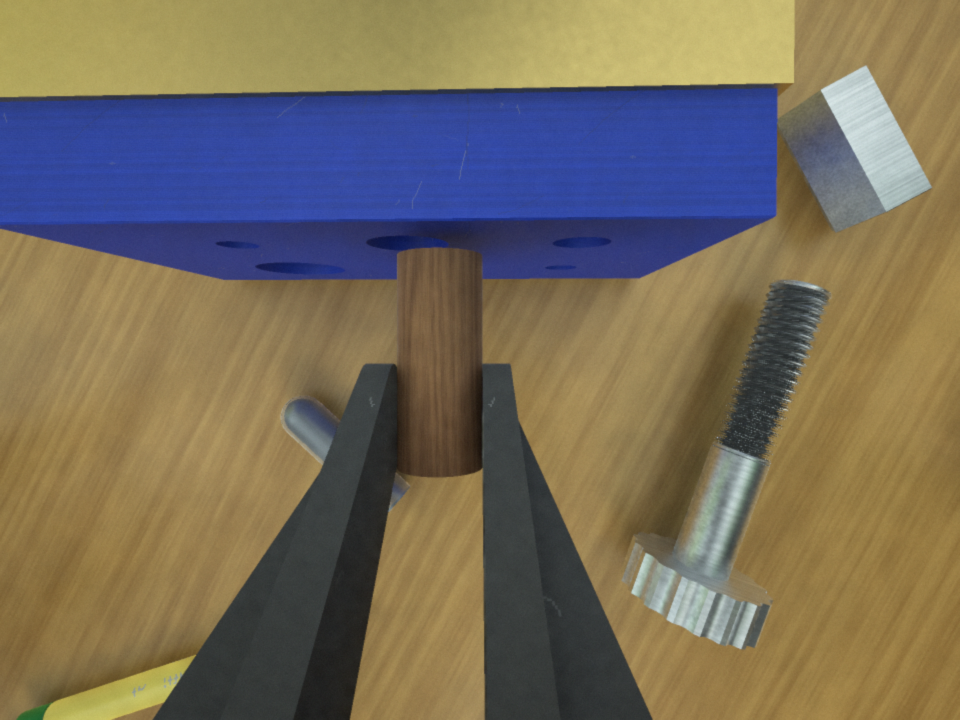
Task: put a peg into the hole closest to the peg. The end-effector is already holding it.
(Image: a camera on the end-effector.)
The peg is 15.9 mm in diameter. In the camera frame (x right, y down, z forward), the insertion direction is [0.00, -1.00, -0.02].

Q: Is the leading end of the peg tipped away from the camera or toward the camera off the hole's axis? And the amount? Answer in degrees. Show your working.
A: If it were straight, the peg would be seen about 81° from end-on
It's seen about 80° from end-on
Its tail end leans 81 - 80 = 1° toward the camera, so its leading end points away from the camera
Final answer: away, 1 degree
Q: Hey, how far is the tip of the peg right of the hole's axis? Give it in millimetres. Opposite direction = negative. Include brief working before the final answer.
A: Leading end at (439, 255), hole at (407, 243)
Gap along the axis ≈ 3.6 mm
Pushed straight in, it lands at (439, 236)
Its miss has a component of 32.2 px right
Scale that way ≈ 5.19 px/mm
Offset = 32.2 / 5.19 = 6.2 mm
Final answer: +6.2
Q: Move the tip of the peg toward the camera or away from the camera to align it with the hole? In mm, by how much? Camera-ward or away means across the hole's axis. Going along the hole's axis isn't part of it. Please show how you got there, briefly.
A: Leading end at (439, 255), hole at (407, 243)
Gap along the axis ≈ 3.6 mm
Pushed straight in, it lands at (439, 236)
Its miss has a component of 7.9 px toward the camera
Scale that way ≈ 1.0 px/mm
Offset = 7.9 / 1.0 = 7.9 mm
Final answer: away, 7.9 mm
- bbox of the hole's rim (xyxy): [366, 235, 448, 251]
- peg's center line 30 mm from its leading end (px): (440, 416)
